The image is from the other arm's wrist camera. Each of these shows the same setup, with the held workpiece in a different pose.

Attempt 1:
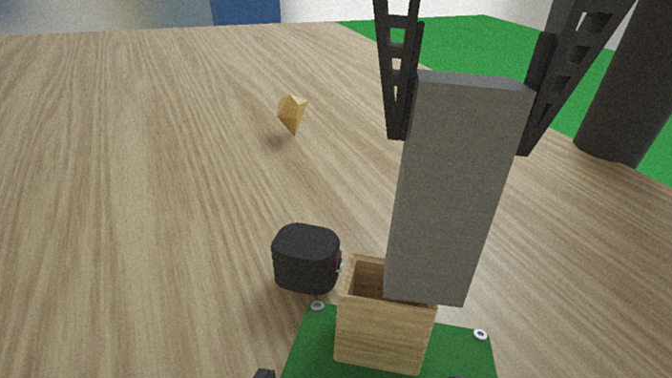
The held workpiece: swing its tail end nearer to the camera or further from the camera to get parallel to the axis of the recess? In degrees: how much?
0°
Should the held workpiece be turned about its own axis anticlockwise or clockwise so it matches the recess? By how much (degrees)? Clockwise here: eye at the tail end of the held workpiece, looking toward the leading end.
3° clockwise
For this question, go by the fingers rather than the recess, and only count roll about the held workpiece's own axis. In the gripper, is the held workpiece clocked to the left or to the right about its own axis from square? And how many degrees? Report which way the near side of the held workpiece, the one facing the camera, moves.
3° right
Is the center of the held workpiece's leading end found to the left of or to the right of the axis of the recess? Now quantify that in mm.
12.6 mm right
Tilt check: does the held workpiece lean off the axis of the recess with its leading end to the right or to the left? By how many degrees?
0°
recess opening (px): x=390, y=278
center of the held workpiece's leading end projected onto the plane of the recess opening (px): x=420, y=284

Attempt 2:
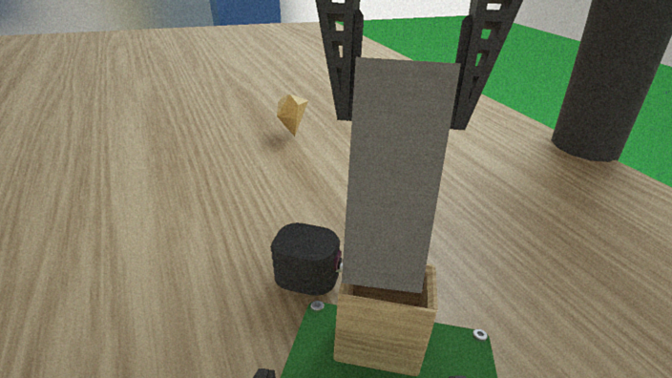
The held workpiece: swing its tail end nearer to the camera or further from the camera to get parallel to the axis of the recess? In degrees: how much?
10° nearer
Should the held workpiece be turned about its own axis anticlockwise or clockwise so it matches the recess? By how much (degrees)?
1° clockwise
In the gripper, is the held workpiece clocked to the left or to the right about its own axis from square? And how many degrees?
0°
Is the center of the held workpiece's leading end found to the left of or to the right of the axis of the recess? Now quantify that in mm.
3.4 mm left
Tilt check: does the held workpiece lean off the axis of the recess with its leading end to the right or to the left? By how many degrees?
2° right
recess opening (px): x=390, y=278
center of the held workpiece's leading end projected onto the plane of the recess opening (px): x=381, y=278

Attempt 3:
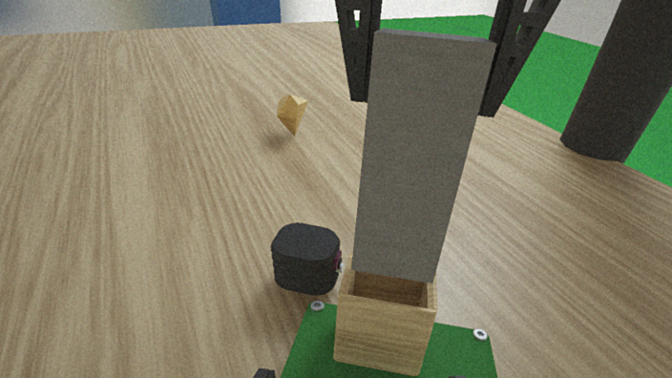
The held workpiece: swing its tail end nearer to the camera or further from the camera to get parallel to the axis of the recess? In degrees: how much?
0°
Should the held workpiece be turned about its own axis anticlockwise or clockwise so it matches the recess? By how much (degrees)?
0°
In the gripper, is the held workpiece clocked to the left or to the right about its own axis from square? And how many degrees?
0°
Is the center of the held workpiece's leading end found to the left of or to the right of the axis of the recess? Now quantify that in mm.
0.0 mm
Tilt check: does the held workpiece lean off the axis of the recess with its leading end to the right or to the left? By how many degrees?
0°
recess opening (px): x=390, y=278
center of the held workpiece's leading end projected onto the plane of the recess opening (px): x=390, y=278

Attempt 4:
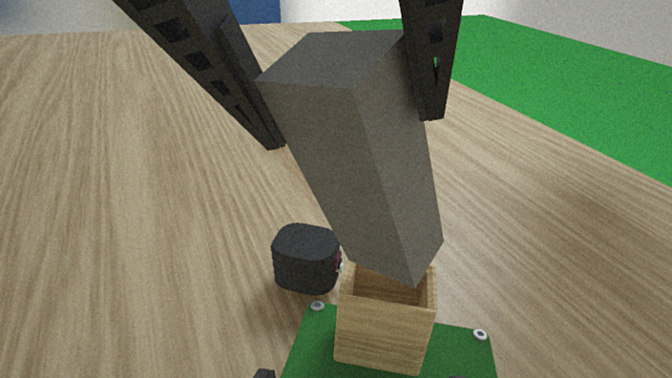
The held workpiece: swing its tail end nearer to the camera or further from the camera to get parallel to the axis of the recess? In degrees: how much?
22° further
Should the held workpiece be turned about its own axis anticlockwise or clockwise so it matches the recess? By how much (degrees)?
28° anticlockwise
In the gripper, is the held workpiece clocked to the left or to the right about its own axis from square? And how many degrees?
28° left
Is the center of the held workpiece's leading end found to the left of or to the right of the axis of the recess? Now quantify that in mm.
0.0 mm
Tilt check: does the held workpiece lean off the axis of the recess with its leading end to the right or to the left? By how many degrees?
17° right
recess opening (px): x=390, y=278
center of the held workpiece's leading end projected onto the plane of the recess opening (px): x=390, y=279

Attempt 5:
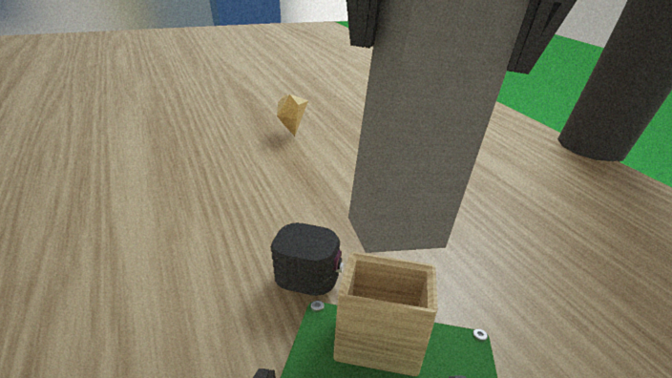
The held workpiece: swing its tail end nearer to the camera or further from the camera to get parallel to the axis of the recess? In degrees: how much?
0°
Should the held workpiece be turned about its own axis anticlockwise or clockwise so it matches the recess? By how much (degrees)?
25° clockwise
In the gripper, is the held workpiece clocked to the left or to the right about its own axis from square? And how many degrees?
25° right
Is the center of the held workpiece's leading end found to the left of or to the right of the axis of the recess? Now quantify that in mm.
1.1 mm left
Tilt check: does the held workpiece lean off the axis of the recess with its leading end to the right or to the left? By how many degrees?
3° left
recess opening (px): x=390, y=278
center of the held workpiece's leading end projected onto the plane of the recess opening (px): x=386, y=281

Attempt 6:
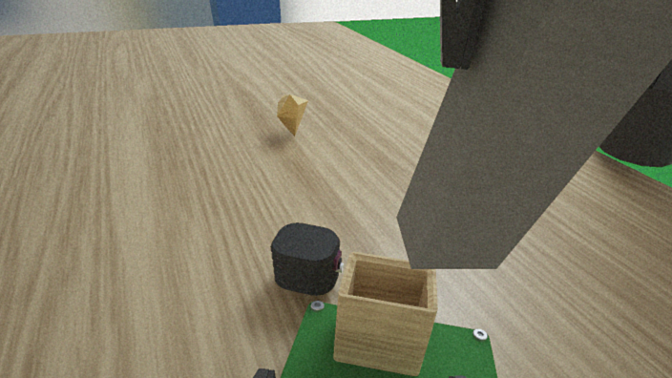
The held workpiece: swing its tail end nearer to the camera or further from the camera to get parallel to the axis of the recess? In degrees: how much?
13° further
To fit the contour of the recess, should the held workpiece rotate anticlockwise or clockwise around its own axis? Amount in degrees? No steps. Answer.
19° clockwise
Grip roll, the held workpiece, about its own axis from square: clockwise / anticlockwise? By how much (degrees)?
18° anticlockwise
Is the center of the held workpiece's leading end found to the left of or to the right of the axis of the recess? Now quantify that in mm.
16.9 mm right
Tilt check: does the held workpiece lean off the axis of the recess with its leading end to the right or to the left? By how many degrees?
10° left
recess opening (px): x=390, y=278
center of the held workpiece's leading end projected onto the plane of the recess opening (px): x=429, y=300

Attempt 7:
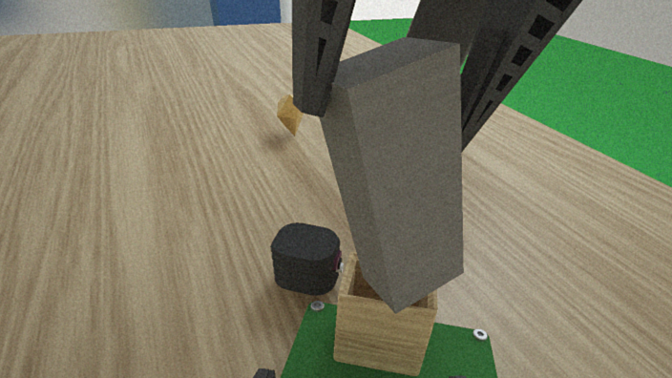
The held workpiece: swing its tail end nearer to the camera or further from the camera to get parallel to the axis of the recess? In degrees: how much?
10° further
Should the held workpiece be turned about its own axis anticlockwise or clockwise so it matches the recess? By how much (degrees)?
38° clockwise
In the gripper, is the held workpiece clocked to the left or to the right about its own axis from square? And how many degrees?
6° right
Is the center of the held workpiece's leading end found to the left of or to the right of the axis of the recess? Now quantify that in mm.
8.2 mm right
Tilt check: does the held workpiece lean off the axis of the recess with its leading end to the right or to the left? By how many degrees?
14° right
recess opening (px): x=390, y=278
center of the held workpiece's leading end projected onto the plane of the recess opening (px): x=408, y=292

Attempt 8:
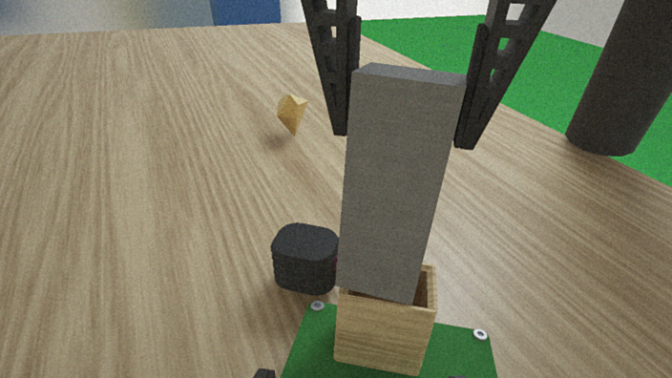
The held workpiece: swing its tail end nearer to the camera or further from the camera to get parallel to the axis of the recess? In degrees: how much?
0°
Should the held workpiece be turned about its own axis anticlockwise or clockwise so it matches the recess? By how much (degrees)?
6° anticlockwise
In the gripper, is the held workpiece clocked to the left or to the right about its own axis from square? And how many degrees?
5° left
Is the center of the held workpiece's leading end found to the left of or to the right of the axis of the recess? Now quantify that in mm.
4.6 mm left
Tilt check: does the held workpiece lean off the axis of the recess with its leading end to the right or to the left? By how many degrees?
1° left
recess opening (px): x=390, y=278
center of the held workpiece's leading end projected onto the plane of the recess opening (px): x=378, y=278
